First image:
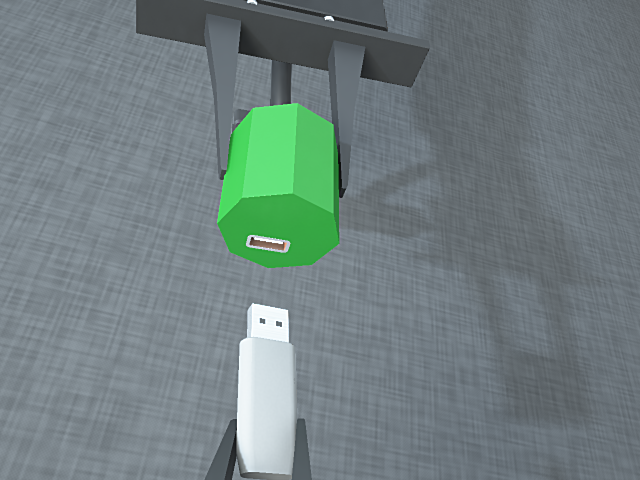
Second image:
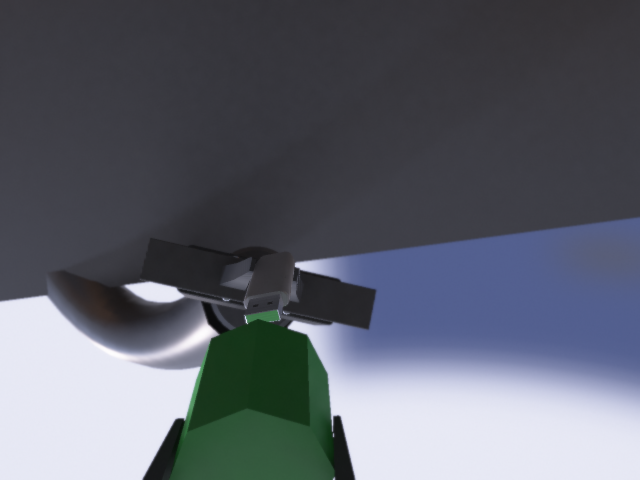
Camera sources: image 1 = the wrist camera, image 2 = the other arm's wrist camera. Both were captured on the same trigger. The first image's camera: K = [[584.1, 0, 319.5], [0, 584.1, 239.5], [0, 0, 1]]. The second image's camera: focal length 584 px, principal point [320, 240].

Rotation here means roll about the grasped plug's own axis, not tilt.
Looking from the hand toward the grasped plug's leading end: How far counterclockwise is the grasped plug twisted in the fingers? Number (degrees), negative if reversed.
-27
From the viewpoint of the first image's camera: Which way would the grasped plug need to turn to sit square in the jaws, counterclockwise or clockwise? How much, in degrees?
27 deg counterclockwise
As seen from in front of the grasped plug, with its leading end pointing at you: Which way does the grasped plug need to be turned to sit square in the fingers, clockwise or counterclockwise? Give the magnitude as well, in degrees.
27 deg clockwise
